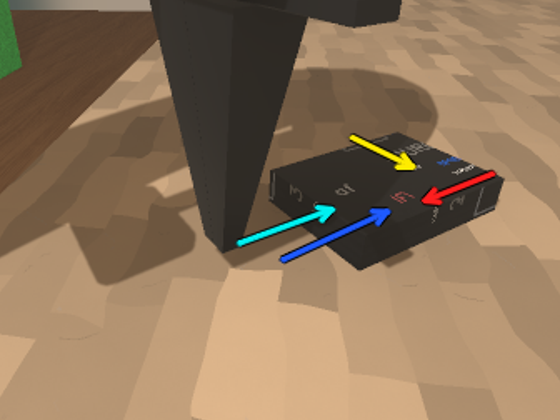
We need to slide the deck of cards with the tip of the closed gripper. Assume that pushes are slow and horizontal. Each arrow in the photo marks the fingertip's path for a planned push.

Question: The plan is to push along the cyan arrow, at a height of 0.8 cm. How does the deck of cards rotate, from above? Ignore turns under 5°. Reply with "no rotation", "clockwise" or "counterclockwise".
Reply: no rotation
